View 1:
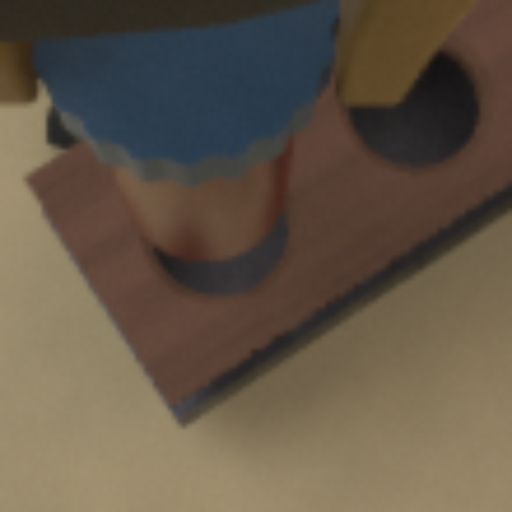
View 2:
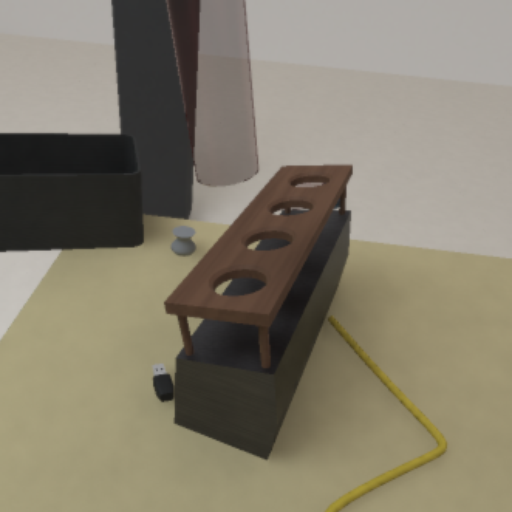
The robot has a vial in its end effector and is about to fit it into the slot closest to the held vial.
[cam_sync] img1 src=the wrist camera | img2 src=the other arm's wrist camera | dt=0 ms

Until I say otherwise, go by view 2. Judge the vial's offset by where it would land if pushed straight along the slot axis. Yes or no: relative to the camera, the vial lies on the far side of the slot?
No
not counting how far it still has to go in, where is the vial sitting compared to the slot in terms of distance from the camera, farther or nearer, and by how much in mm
nearer, 4 mm
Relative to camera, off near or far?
Near
